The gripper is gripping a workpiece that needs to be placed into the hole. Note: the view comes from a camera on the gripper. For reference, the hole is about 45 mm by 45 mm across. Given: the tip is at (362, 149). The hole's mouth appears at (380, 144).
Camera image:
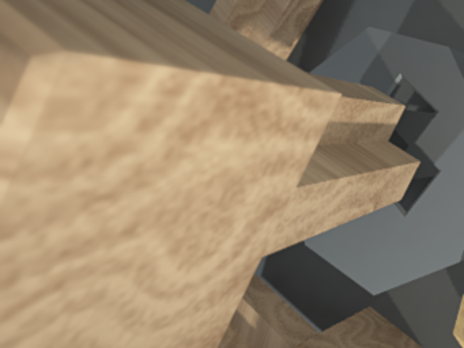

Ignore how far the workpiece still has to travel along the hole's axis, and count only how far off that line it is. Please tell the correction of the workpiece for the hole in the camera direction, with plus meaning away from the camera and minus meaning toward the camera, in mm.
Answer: -3 mm
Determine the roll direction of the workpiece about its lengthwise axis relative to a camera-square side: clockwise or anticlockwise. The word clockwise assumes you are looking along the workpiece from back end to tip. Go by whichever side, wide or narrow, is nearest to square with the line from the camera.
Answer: clockwise
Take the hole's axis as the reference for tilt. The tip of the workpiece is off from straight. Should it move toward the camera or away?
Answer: toward
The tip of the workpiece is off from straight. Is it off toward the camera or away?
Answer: away
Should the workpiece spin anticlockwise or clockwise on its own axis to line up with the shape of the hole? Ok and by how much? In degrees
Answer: clockwise, 13°
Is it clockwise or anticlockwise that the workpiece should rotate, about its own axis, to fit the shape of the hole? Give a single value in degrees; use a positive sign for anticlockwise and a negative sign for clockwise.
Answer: -13
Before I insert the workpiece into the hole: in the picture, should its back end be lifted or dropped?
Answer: Lifted
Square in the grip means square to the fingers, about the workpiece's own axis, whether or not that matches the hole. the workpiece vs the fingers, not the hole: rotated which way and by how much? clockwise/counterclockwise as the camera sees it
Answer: clockwise, 26°
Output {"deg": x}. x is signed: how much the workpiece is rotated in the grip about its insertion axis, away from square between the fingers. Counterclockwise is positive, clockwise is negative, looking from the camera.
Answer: {"deg": -26}
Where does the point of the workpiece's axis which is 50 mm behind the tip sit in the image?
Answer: (248, 160)
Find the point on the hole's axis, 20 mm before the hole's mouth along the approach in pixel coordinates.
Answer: (339, 144)
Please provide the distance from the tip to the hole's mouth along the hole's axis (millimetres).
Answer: 6 mm
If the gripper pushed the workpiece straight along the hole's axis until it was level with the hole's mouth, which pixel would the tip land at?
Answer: (374, 149)
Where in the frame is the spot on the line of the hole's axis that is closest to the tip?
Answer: (368, 144)
